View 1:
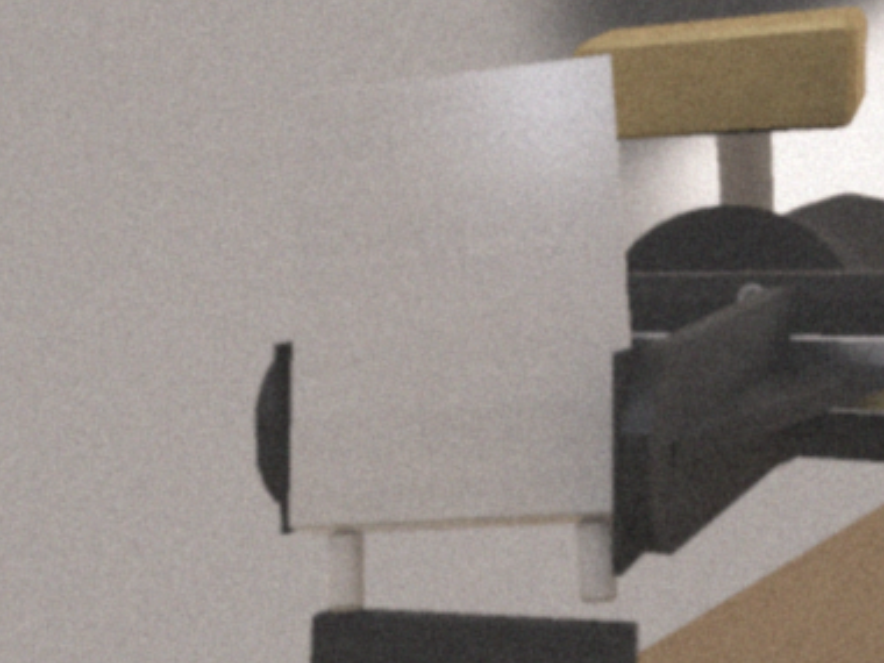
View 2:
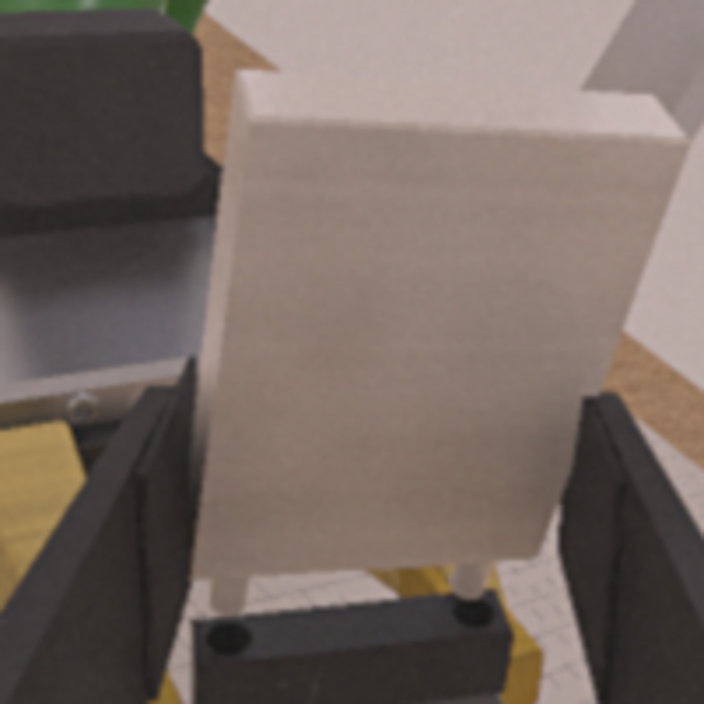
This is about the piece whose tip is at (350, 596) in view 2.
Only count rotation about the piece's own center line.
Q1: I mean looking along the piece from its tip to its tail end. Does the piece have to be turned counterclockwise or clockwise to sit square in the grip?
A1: counterclockwise

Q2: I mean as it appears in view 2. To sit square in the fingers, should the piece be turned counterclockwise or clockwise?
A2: clockwise

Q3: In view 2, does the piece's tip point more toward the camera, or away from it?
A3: away
